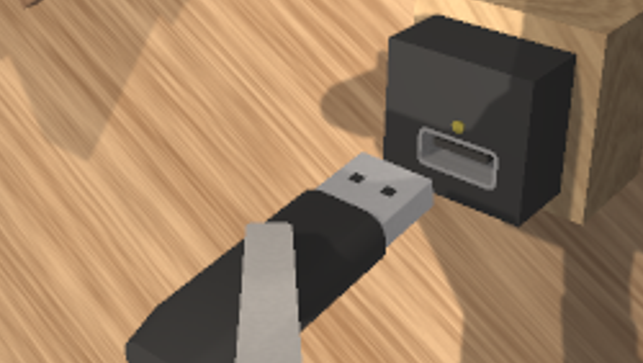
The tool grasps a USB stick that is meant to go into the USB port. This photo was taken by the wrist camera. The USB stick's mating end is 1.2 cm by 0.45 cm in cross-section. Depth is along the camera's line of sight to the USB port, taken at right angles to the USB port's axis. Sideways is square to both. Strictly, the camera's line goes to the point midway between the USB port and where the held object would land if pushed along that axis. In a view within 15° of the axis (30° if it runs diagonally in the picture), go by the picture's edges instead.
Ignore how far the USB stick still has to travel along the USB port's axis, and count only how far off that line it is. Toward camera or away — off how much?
5.2 mm toward the camera.

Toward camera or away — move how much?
5.2 mm away from the camera.

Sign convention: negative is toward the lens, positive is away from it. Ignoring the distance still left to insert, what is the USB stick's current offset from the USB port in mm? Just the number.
-5.2

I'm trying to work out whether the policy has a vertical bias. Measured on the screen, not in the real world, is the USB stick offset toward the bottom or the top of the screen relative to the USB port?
Top

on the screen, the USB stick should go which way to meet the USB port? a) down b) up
a

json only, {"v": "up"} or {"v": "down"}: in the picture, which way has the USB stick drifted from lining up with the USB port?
{"v": "up"}

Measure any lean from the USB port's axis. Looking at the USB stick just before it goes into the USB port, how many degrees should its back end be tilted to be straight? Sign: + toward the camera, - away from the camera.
+6°

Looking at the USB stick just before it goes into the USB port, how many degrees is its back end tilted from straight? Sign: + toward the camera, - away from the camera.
-6°

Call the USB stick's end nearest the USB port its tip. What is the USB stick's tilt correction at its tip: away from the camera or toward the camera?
The tip needs 6° away from the camera.

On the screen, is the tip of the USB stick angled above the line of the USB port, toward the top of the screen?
Yes
